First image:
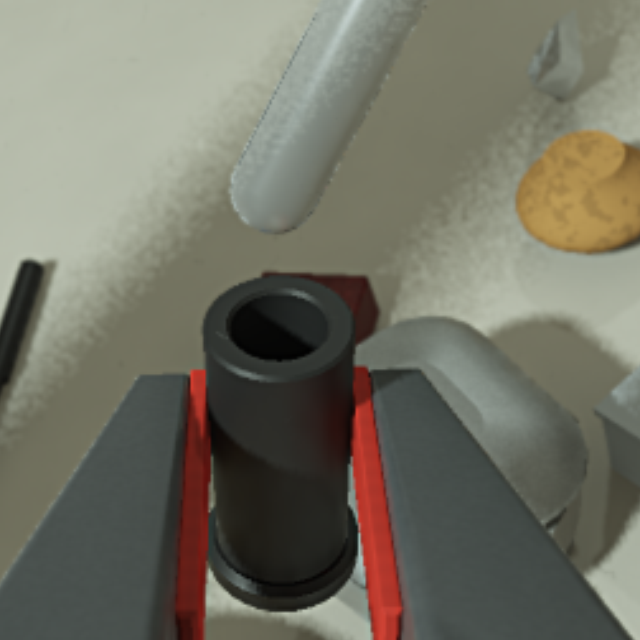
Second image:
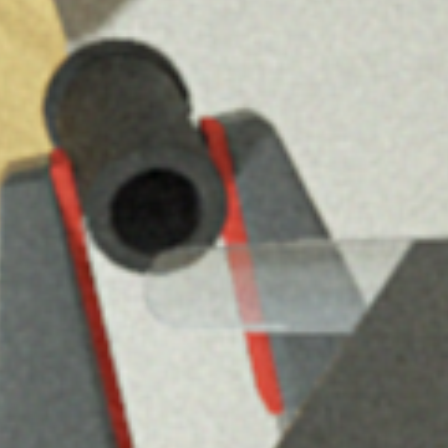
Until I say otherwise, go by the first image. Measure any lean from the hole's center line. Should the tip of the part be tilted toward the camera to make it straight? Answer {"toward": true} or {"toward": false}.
{"toward": false}
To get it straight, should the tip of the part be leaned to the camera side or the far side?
Lean it 17° to the far side.
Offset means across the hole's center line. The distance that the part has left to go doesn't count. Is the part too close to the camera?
Yes.
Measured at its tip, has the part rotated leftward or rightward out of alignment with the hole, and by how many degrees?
Leftward, 28°
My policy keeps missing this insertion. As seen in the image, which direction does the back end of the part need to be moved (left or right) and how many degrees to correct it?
Left, 28 degrees
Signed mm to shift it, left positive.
-2.1 mm
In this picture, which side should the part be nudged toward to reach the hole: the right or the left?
It should be nudged toward the right.
